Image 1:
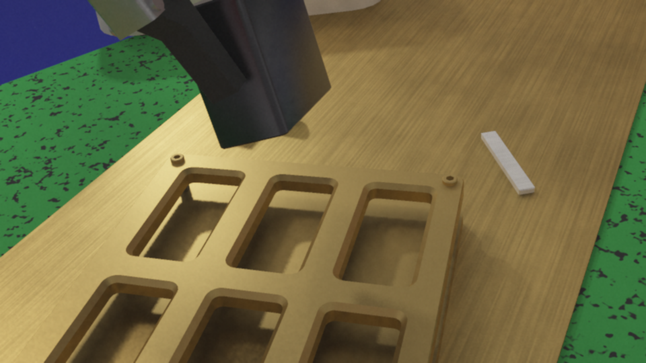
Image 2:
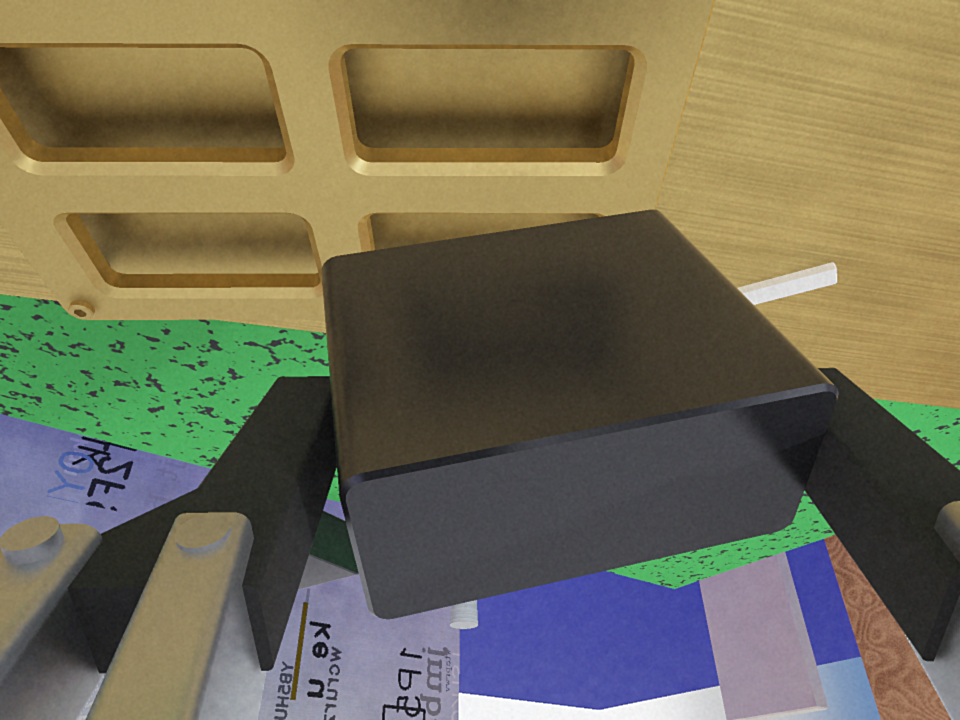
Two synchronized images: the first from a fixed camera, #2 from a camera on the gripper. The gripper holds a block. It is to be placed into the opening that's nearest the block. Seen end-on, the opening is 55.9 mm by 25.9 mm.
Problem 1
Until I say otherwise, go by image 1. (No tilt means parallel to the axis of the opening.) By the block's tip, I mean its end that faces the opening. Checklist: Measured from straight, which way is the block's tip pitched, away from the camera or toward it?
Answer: The tip is pitched 17.7° toward the camera.

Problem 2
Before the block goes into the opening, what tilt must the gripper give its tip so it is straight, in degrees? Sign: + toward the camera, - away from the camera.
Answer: -17.7°

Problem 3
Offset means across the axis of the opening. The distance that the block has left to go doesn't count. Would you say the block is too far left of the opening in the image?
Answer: No

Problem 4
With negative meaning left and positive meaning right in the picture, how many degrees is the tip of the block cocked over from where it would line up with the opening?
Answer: 11.0°
